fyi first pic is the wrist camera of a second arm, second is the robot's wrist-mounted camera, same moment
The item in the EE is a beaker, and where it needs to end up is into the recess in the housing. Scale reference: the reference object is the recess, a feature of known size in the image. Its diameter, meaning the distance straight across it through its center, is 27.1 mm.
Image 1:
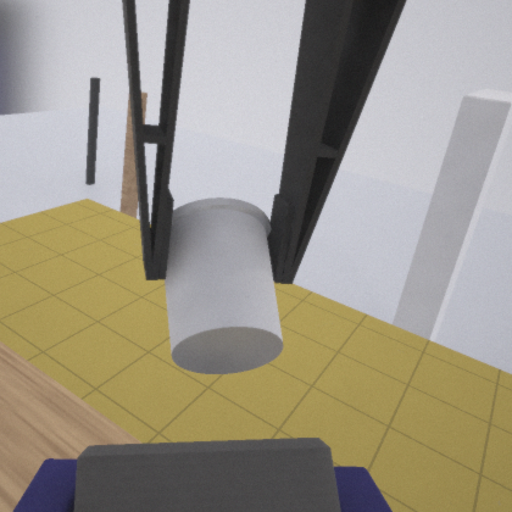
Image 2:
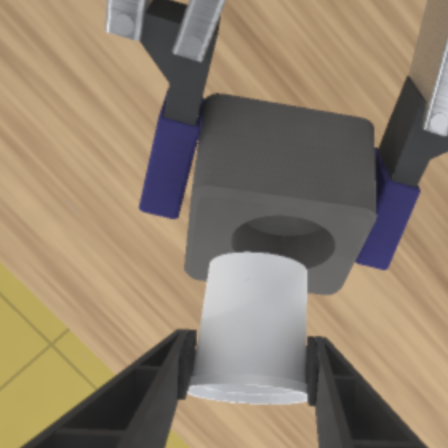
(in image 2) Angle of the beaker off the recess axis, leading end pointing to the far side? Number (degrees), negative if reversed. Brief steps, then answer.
If it were straight, the beaker would be seen about 60° from end-on
It's seen about 72° from end-on
Its back end leans 72 - 60 = 12° to the far side, so its leading end points to the near side
Answer: -12
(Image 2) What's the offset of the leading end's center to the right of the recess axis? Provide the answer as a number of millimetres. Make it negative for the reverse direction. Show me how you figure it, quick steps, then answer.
Leading end at (258, 269), recess at (283, 245)
Gap along the axis ≈ 15.9 mm
Pushed straight in, it lands at (262, 212)
Its miss has a component of 22.5 px left
Scale that way ≈ 4.01 px/mm
Offset = 22.5 / 4.01 = 5.6 mm
Answer: -5.6
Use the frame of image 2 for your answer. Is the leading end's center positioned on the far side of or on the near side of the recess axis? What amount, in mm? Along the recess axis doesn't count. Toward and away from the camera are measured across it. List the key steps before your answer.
Image 2: leading end at (258, 269), recess at (283, 245)
Image 1: leading end at (227, 352), recess at (188, 446)
Let g be the gap along the axis, d the offset away from image 2's camera, and s the offset to the right in image 2
s ≈ -5.6 mm
In image 2 it looks 5.8 mm out along the axis: 0.85 g + 0.53 d + 0.01 s = 5.8
In image 1 it looks 16.5 mm out along the axis: 1.0 g - 0.04 d + 0.01 s = 16.5
Solving: g = 16.0 mm, d = -14.6 mm
Answer: 14.6 mm to the near side
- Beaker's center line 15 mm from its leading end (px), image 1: (219, 287)
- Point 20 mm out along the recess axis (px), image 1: (185, 348)
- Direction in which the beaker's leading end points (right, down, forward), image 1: [0.06, 0.76, -0.65]
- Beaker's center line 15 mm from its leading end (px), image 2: (253, 332)
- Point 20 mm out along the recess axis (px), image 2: (279, 313)
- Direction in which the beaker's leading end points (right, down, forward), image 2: [0.04, -0.95, 0.31]
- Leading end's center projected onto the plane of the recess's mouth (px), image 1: (234, 441)
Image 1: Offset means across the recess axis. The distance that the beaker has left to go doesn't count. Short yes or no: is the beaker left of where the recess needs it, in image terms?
No
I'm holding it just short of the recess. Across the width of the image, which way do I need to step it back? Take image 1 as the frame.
To the left.
